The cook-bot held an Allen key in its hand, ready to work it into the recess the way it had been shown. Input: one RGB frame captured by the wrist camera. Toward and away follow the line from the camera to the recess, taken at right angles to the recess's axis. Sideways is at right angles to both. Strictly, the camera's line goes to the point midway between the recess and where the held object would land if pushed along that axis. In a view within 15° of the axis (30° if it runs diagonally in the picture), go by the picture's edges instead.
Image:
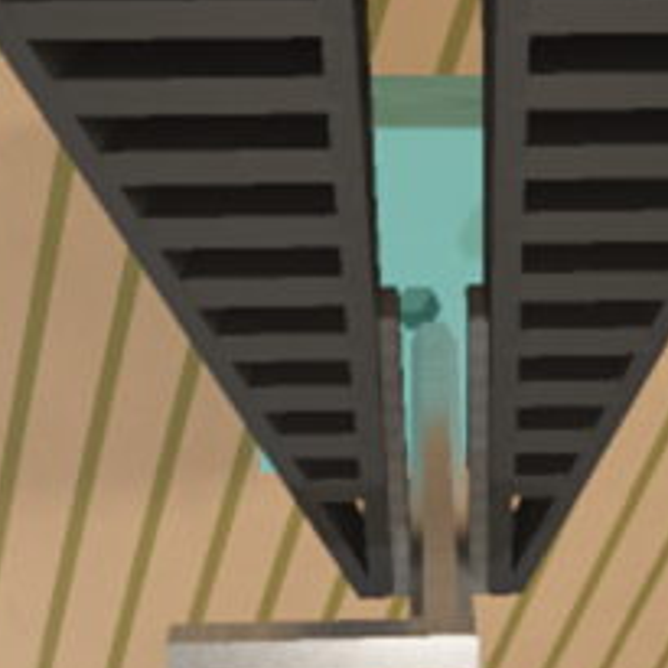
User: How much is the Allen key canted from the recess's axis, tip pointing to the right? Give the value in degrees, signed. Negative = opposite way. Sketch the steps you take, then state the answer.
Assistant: Tip at (433, 340)
50 mm back along its center line: (439, 531)
If it were straight, that would be at (522, 517)
The difference has a component of 80.4 px to the left
At about 9.44 px/mm, that's 80.4 / 9.44 = 8.5 mm
Its rear end leans asin(8.5 / 50) = 10° that way, so its tip points to the right
Answer: +10
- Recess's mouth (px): (418, 308)
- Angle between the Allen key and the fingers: 90°
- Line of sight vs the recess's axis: 22°
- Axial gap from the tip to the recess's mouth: 12.0 mm
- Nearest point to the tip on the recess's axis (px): (433, 340)
